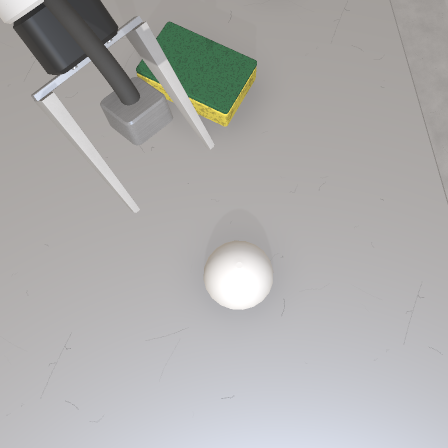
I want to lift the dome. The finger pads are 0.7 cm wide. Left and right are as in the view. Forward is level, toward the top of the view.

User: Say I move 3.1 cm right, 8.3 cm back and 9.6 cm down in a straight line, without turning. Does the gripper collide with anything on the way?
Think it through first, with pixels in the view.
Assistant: Path of the gripper's tip: [174, 178] to [211, 303]
Height above the table: 10.6 cm to 1.1 cm
After 10.4 cm, a finger hits the dome at [234, 249].
Answer: Yes
